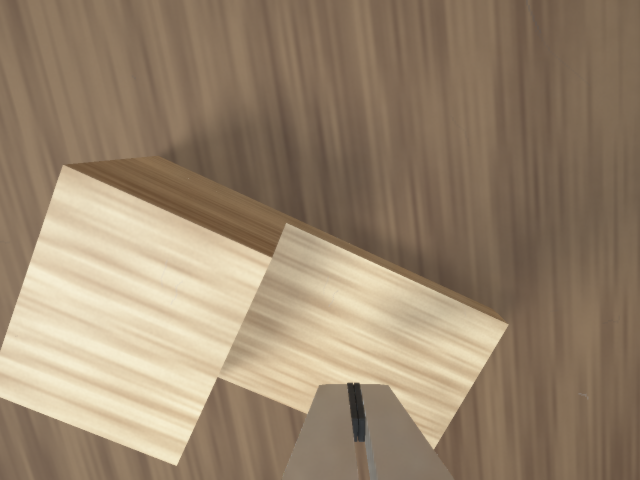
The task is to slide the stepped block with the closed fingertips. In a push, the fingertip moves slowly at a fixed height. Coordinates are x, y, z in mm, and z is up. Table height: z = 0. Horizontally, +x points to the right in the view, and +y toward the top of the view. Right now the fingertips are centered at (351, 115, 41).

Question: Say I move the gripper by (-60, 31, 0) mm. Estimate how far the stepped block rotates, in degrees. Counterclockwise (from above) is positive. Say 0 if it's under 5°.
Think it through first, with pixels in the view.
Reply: The push goes from (353, 392) to (128, 287).
In the view, it goes mostly left.
The center of mass is at (229, 305). Projected to the push's height, it's at (216, 330).
The push's line passes through the center of mass.
Pushing left, through the center of mass, slides it with almost no turn.
Answer: 0
